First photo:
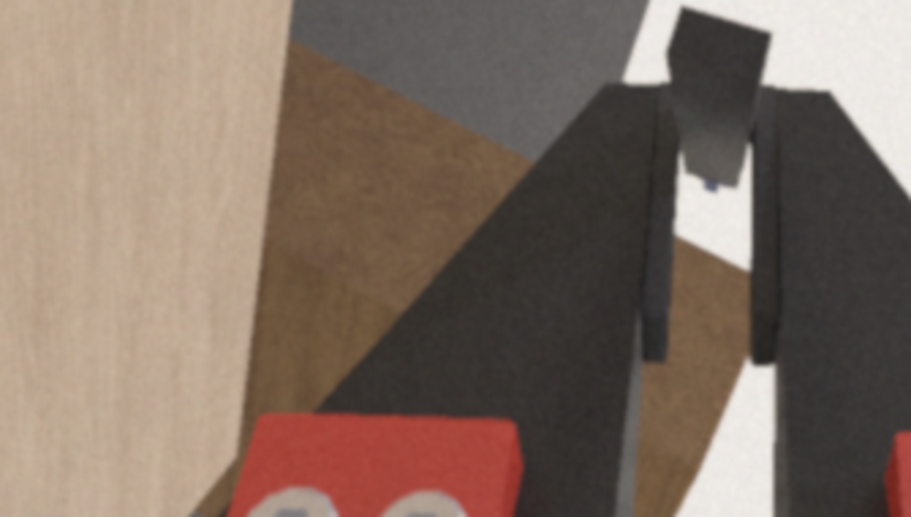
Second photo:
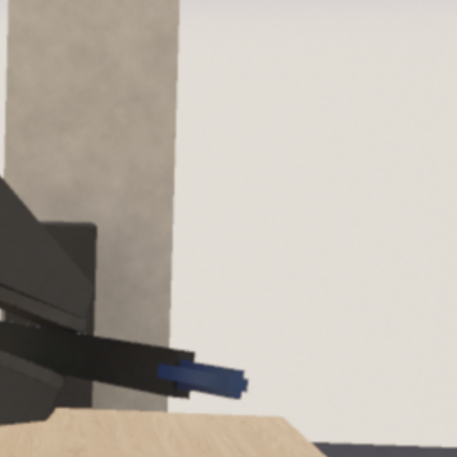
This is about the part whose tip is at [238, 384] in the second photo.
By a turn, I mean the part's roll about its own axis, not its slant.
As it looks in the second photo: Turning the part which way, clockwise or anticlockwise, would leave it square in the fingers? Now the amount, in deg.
clockwise, 15°

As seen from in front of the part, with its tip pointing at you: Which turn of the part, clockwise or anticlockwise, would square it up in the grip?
clockwise

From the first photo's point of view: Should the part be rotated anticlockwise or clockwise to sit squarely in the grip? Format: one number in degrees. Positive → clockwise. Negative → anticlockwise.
-15

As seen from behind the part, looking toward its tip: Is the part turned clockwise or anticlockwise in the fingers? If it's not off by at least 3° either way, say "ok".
clockwise
